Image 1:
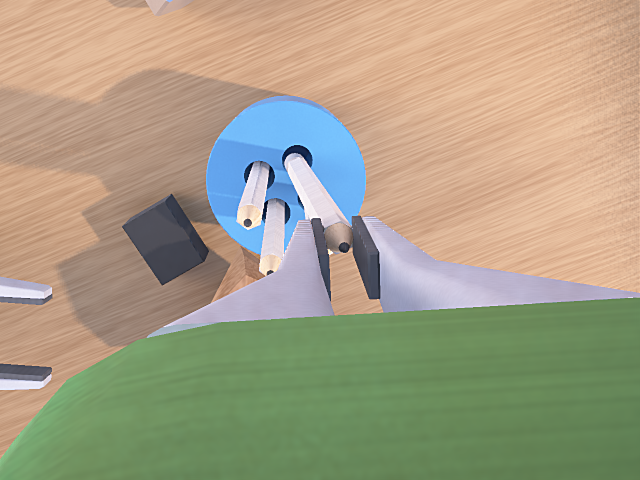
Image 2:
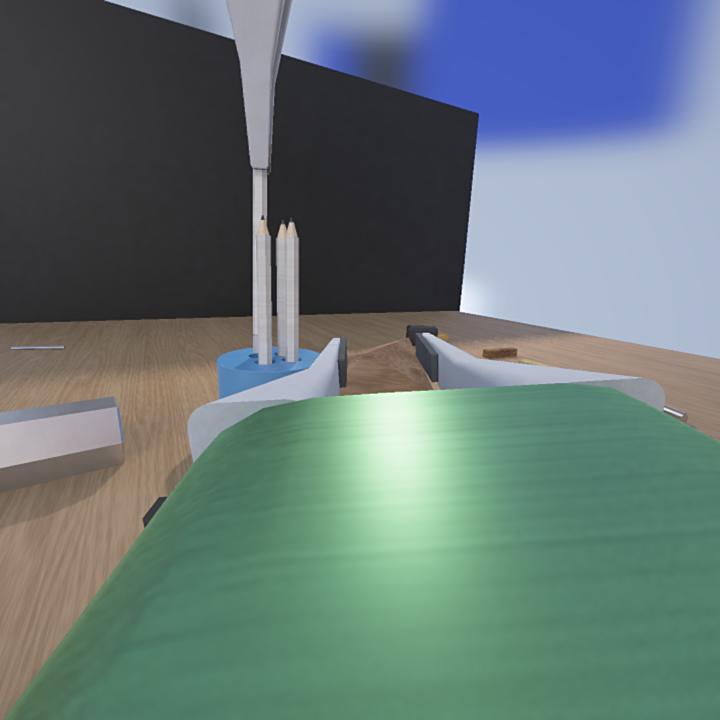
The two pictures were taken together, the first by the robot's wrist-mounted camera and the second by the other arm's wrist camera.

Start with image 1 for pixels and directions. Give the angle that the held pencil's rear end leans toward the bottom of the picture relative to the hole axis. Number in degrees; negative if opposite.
1
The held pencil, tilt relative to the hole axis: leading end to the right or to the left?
Left
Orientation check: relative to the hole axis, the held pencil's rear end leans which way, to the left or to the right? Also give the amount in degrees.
Right, 5 degrees
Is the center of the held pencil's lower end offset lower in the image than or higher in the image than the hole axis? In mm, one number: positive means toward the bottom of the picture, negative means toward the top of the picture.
0.9
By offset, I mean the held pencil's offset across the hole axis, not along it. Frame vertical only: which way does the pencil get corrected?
Toward the top
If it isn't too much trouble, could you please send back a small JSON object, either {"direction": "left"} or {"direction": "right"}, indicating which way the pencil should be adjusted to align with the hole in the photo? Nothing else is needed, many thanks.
{"direction": "right"}
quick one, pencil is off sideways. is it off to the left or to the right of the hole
to the left
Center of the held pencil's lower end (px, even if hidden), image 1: x=294, y=163
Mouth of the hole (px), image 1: x=297, y=160
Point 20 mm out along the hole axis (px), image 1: x=298, y=167
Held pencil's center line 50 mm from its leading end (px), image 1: x=307, y=184
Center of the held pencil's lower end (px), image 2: x=259, y=353
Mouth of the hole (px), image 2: x=258, y=355
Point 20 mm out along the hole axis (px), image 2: x=257, y=327
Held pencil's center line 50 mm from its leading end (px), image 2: x=259, y=279
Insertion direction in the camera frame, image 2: [-0.04, 0.97, 0.22]
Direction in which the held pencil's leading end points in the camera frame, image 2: [-0.04, 0.99, 0.15]
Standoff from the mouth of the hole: 1.8 mm
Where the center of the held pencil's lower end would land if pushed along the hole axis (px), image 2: x=259, y=356
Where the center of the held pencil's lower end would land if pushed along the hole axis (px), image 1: x=294, y=162
